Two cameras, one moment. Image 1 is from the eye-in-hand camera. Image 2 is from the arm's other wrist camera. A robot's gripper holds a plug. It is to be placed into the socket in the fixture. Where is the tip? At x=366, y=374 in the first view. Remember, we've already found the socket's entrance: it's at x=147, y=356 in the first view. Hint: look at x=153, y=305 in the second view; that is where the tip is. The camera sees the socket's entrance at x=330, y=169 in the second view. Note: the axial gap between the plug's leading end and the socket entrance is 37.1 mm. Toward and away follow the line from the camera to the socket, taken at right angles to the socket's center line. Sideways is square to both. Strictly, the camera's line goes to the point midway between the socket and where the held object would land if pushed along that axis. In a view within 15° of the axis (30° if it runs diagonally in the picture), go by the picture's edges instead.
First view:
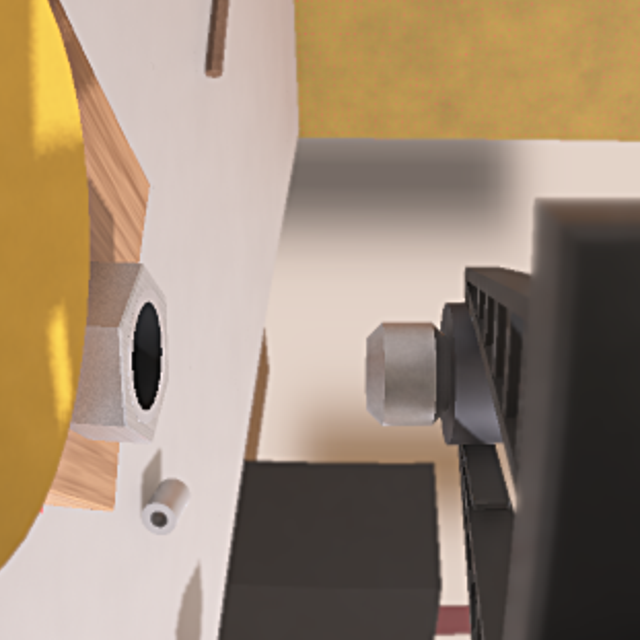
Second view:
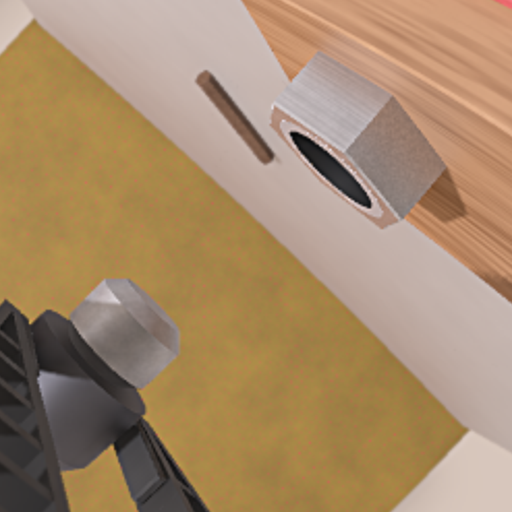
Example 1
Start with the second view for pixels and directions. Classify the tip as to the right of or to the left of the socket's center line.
left
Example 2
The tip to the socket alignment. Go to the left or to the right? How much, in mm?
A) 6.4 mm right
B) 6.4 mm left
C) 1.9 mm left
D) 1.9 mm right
A
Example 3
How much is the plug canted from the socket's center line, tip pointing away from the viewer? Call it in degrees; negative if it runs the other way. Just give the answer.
-2
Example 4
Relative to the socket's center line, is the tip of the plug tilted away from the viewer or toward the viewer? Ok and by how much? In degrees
toward, 2 degrees
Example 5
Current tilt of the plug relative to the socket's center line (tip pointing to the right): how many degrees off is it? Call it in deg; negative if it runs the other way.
1
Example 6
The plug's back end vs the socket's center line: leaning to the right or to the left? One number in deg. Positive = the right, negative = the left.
-1
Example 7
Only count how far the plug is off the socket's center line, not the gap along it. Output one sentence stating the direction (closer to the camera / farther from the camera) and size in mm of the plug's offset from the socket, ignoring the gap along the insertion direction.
The plug is 3.8 mm farther from the camera.
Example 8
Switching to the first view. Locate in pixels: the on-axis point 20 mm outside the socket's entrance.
x=263, y=360
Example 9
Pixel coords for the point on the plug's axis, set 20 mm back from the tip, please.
x=480, y=373
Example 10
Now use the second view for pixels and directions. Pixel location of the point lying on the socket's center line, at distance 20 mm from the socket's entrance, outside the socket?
x=251, y=257
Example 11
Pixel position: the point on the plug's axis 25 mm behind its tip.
x=51, y=403
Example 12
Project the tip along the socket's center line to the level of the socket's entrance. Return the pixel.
x=300, y=147
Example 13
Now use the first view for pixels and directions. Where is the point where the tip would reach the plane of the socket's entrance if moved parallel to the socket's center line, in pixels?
x=158, y=368
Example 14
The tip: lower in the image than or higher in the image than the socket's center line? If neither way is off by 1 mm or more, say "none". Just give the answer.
lower
